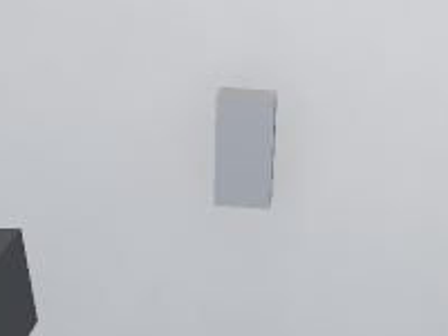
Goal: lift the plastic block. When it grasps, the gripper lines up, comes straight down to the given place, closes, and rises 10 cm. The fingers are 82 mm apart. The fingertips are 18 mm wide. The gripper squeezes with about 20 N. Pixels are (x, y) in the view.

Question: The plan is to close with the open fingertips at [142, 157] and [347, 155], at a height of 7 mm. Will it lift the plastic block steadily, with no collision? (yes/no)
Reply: yes
